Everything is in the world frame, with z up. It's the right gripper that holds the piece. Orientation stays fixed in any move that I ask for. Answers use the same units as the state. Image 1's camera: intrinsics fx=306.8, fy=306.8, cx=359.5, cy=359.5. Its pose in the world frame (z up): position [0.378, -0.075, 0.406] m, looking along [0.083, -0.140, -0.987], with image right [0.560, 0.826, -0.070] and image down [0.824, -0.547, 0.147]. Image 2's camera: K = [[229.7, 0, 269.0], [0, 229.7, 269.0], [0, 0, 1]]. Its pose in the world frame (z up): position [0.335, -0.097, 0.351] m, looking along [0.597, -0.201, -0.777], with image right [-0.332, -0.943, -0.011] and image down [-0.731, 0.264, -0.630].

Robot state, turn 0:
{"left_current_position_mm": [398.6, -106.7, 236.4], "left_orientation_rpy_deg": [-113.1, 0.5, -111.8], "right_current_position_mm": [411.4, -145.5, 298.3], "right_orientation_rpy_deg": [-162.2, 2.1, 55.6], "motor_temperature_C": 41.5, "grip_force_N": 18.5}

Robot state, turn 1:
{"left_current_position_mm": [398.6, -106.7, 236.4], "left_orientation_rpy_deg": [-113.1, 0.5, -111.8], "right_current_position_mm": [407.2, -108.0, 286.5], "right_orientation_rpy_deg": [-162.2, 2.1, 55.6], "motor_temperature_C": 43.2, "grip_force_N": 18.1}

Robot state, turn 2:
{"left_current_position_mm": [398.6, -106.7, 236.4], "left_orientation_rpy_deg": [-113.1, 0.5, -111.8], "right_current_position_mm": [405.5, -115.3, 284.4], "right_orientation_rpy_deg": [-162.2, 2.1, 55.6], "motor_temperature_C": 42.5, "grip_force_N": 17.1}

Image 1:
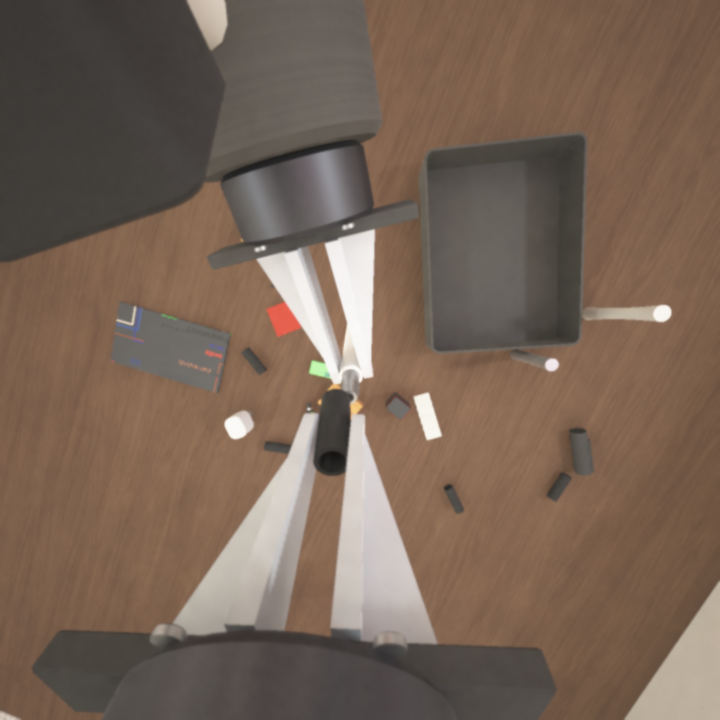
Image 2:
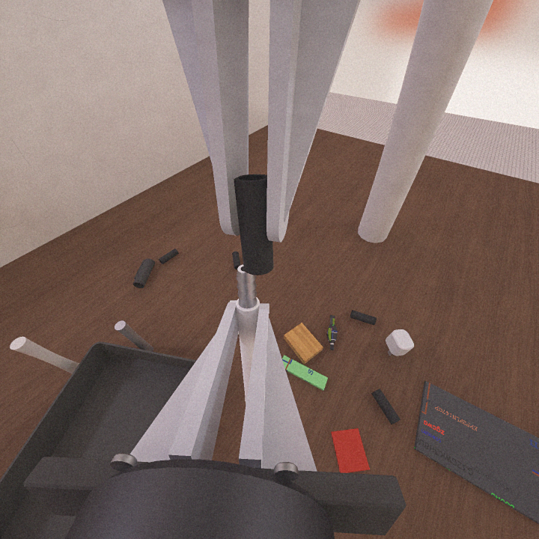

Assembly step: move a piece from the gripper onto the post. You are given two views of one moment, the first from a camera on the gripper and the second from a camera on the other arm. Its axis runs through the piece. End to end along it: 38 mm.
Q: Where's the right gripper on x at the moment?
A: 405.5
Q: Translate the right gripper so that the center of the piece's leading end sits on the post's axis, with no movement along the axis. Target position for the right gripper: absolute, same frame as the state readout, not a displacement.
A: [408.1, -109.9, 284.3]
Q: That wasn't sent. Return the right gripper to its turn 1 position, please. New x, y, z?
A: [407.2, -108.0, 286.5]
